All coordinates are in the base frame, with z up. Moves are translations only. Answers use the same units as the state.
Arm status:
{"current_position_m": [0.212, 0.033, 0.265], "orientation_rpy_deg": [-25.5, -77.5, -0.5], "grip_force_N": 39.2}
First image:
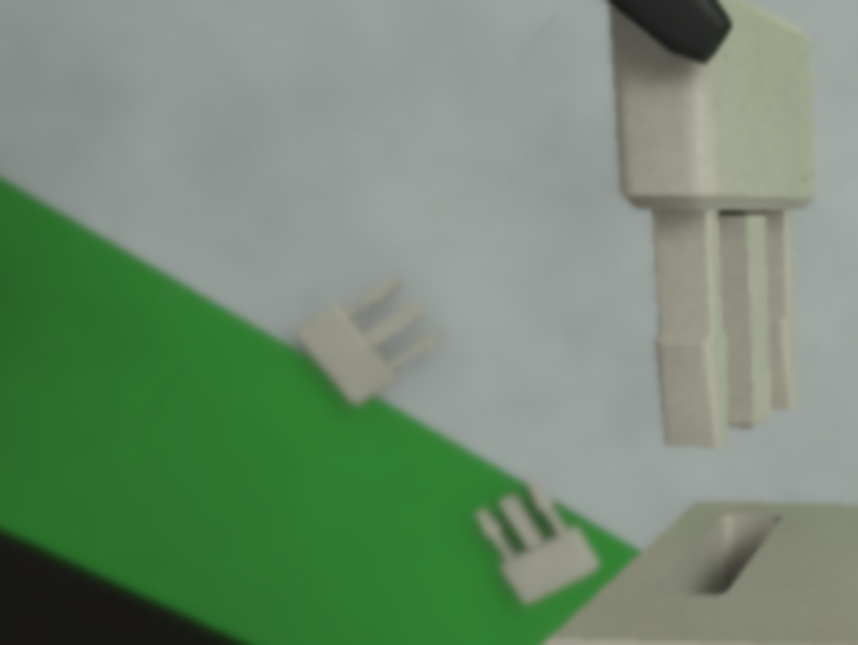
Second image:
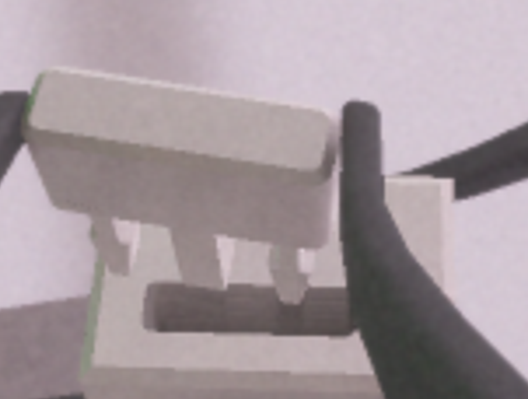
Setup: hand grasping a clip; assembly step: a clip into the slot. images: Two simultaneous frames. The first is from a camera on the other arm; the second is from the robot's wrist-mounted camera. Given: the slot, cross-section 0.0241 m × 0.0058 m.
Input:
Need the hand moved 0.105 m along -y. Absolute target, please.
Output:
[0.212, -0.072, 0.265]
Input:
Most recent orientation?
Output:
[-25.5, -77.5, -0.5]
